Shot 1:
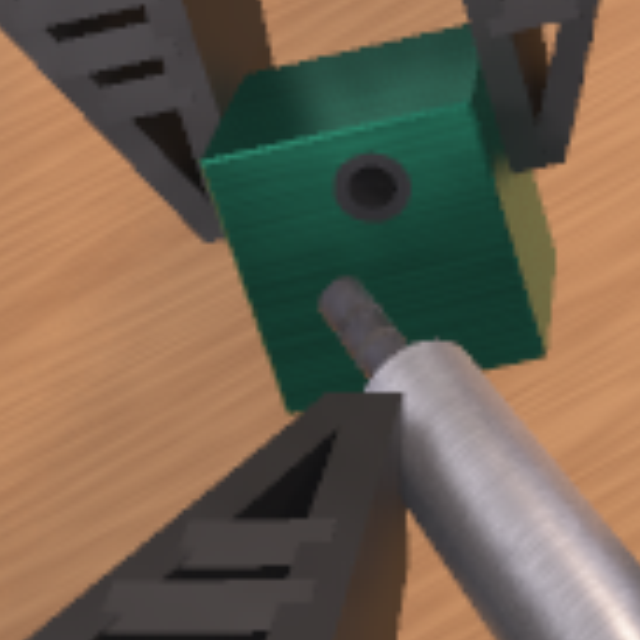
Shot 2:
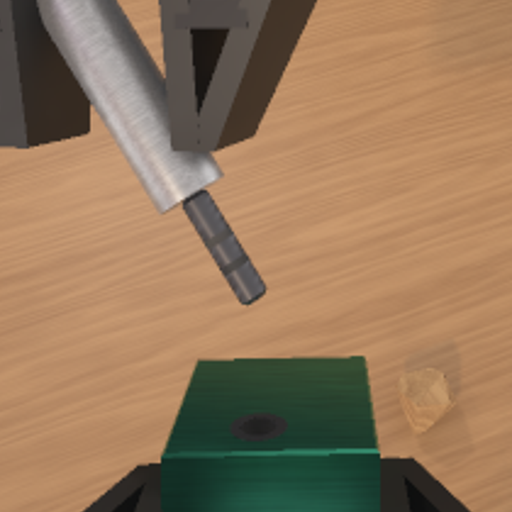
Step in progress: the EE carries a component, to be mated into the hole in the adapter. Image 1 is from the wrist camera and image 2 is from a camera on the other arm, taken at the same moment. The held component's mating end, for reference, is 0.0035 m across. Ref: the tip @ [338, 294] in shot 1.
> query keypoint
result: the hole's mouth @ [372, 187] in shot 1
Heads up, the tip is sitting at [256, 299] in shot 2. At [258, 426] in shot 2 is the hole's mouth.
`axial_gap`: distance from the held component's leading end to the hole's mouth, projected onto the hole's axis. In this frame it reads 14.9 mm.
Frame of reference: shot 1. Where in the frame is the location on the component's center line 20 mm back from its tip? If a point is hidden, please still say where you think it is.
[454, 450]
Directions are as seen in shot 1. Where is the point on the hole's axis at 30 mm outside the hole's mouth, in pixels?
[294, 432]
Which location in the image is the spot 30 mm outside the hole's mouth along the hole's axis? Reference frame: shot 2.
[254, 168]
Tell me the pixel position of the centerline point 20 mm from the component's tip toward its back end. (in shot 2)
[165, 151]
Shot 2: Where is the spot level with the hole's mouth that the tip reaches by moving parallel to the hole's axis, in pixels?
[258, 426]
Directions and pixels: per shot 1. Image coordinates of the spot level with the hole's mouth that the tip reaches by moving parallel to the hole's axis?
[372, 188]
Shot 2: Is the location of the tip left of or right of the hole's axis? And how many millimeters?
0.0 mm
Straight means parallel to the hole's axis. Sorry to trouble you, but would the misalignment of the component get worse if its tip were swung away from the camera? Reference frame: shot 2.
No
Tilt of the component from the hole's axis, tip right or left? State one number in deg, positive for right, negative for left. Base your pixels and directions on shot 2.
31
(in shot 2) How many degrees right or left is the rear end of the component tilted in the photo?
31° left.
